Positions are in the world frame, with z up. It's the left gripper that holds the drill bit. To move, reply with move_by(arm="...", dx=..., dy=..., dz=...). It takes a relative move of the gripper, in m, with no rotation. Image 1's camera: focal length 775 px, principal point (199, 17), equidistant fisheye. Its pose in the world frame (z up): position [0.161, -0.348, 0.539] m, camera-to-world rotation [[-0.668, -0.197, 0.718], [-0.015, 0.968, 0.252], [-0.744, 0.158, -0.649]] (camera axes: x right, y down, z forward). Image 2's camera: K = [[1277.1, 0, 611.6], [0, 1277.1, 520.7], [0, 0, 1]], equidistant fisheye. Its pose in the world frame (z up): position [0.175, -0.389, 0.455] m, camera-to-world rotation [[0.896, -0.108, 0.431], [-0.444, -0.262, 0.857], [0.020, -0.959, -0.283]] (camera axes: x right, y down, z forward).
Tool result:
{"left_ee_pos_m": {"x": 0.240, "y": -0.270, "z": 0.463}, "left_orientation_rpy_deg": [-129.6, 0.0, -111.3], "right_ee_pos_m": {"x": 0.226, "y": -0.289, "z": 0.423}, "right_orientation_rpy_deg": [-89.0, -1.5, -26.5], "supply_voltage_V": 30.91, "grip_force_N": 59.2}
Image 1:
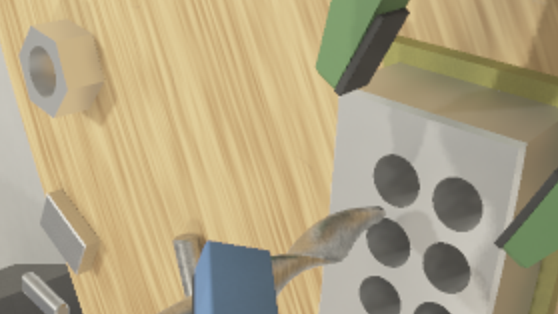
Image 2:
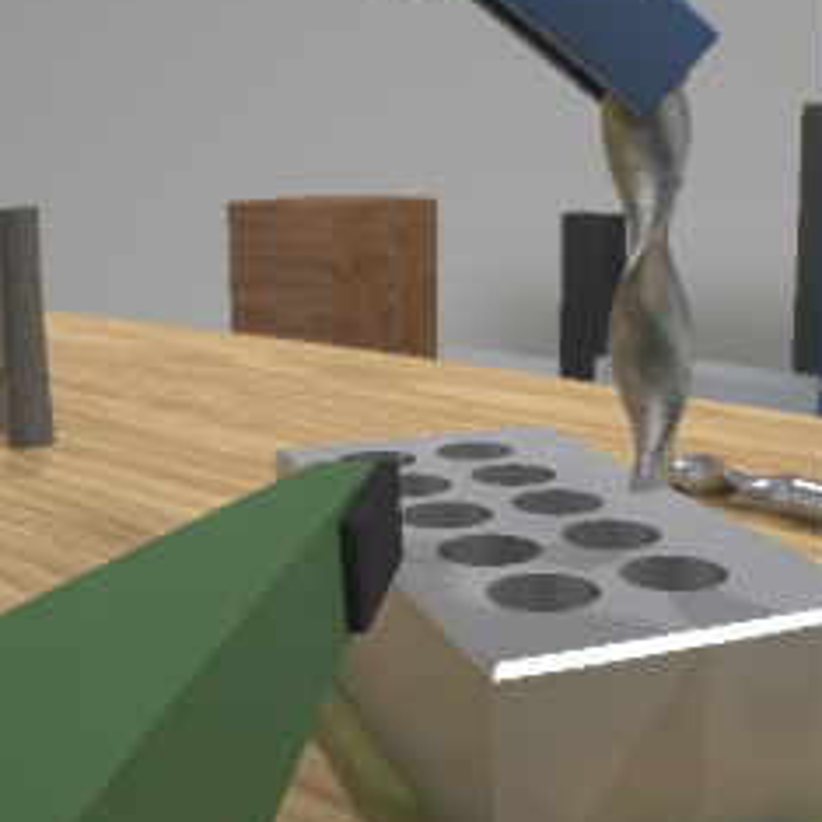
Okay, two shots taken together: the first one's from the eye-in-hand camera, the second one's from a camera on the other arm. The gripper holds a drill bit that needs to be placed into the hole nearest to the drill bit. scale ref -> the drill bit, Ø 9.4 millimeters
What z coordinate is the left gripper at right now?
0.463
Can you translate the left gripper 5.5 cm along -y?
move_by(arm="left", dx=0.000, dy=-0.055, dz=0.000)
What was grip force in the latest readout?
59.2 N
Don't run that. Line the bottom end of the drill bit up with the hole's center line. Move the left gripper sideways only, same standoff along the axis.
move_by(arm="left", dx=0.000, dy=-0.005, dz=0.000)
